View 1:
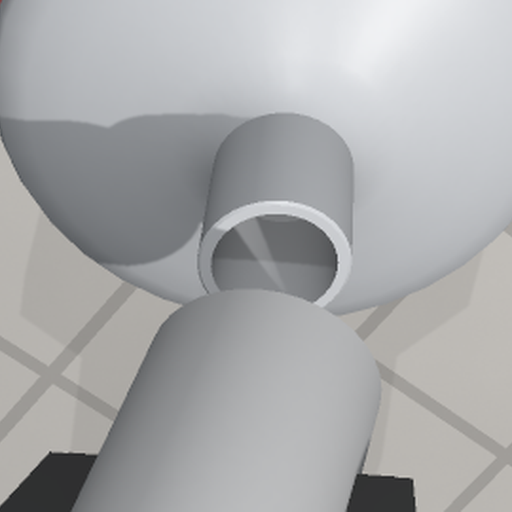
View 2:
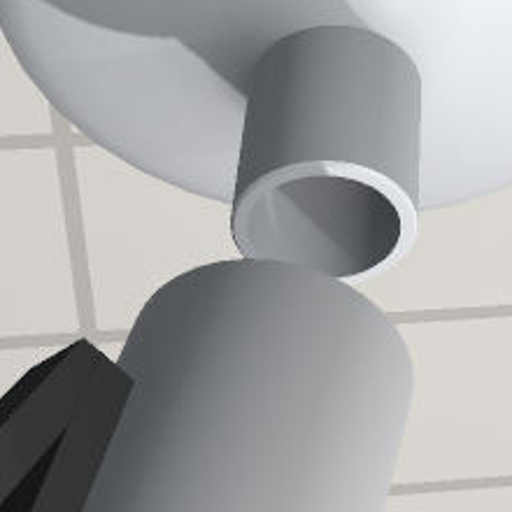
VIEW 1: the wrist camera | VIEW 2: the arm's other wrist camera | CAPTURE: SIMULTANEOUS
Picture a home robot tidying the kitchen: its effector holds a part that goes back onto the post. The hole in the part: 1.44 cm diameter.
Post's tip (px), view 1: (275, 264)
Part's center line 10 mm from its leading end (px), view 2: (231, 484)
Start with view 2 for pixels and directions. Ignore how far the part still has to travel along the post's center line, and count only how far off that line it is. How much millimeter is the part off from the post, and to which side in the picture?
2.5 mm to the left
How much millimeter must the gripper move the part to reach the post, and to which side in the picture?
2.5 mm to the right
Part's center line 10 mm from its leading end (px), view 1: (230, 474)
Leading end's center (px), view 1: (266, 376)
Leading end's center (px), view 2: (273, 365)
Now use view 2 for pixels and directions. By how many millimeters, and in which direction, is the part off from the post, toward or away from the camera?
2.3 mm away from the camera
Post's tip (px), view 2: (324, 228)
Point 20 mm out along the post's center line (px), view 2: (303, 476)
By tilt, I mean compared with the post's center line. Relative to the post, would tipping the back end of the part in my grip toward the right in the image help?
Yes
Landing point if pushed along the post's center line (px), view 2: (285, 248)
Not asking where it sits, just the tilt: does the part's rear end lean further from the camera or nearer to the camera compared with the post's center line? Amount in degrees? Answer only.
Nearer, 6°
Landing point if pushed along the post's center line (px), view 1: (274, 296)
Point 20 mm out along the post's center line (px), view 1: (258, 435)
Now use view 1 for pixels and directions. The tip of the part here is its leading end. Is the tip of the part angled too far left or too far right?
Too far right
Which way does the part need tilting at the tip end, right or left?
Left
